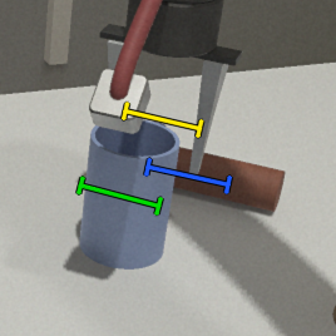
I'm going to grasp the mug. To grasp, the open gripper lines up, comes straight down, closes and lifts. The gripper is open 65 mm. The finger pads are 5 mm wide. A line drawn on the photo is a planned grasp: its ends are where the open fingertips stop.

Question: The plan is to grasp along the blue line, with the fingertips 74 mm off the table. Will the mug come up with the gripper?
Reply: Yes.
